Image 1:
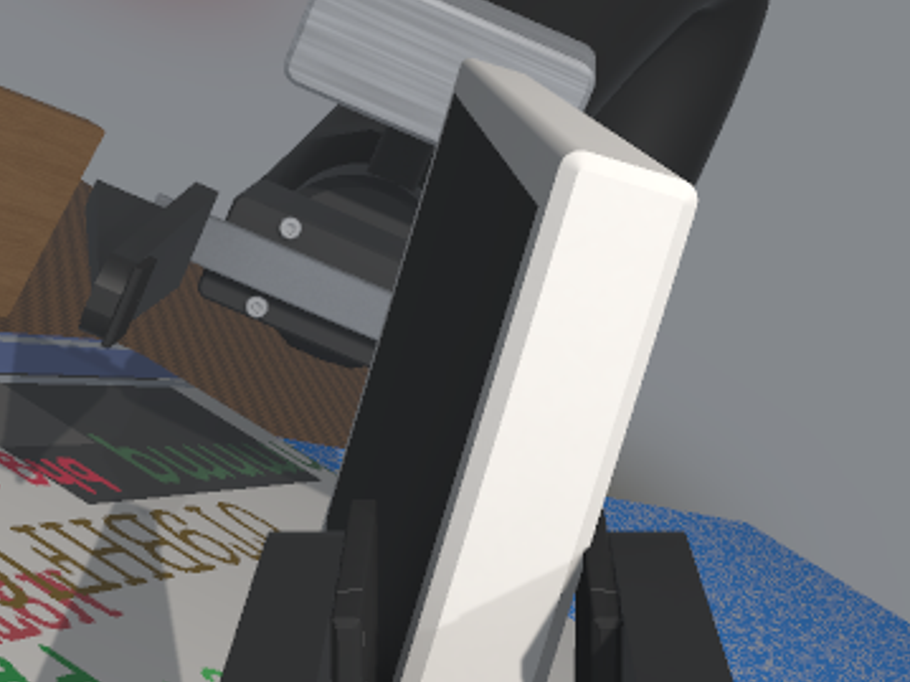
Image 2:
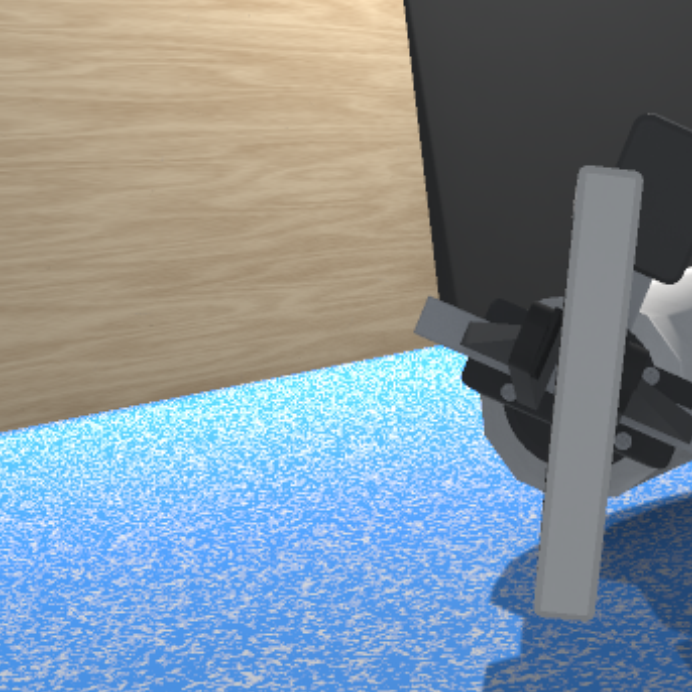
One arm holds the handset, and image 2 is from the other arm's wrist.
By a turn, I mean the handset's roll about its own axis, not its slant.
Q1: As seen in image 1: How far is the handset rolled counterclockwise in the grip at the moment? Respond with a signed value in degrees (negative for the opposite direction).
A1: -17

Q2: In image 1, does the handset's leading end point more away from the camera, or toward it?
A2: away

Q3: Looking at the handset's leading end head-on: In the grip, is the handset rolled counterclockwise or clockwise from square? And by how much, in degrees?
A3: counterclockwise, 17 deg

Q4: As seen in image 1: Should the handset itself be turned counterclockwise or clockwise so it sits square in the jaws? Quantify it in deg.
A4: counterclockwise, 17 deg

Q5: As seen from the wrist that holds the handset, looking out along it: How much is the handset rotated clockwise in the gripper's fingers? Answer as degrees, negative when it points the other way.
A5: 17
